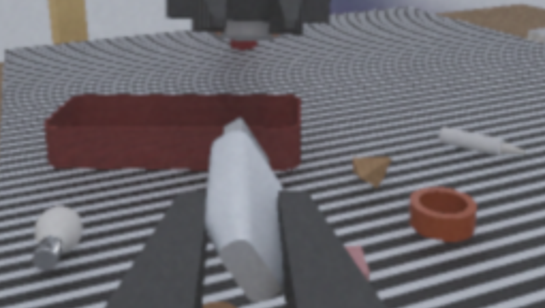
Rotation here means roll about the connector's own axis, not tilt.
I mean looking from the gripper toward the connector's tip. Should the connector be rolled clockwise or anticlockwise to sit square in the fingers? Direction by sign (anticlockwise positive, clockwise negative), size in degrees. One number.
-31.7
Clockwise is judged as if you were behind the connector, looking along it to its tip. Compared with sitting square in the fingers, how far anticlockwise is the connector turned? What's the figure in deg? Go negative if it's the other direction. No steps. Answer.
31.7
